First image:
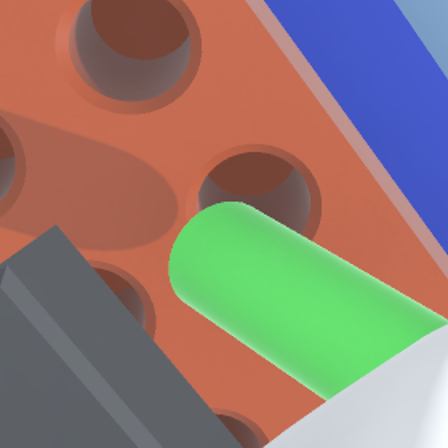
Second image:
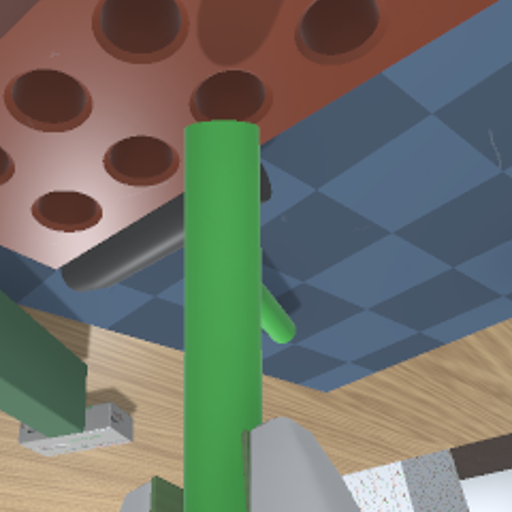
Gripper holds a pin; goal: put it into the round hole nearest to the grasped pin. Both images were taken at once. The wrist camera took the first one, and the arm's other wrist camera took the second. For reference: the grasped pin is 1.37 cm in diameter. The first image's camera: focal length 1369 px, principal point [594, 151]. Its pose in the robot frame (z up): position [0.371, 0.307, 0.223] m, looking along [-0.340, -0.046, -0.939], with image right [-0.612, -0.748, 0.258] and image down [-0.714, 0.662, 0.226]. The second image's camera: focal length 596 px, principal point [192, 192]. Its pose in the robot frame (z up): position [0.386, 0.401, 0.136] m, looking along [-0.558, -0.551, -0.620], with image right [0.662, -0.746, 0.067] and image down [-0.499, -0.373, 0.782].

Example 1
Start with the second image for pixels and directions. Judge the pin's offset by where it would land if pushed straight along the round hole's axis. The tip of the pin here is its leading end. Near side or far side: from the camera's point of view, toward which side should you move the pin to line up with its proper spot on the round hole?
Far side
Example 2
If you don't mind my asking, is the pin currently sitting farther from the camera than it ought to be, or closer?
closer
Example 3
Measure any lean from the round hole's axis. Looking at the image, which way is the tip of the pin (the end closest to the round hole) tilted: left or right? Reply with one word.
right
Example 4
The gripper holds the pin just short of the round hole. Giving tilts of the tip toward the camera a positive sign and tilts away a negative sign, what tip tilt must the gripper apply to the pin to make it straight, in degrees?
-32°
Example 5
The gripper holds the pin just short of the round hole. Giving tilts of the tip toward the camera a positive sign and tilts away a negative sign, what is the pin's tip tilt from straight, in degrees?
+32°
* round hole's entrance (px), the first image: [254, 208]
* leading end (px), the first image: [220, 255]
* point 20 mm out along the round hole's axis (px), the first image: [259, 254]
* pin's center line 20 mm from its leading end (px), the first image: [318, 317]
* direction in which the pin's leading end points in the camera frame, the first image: [-0.72, -0.30, 0.63]
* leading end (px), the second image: [222, 129]
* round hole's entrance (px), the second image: [231, 102]
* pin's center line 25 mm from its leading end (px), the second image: [222, 265]
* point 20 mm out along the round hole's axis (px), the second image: [243, 178]
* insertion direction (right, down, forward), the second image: [-0.07, -0.78, 0.62]
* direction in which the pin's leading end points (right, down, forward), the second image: [0.00, -0.99, 0.11]
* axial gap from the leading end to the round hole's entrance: 11.2 mm
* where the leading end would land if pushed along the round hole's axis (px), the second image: [216, 88]
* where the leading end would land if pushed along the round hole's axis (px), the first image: [220, 229]
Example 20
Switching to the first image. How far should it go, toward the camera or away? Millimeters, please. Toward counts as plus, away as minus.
+2.5 mm
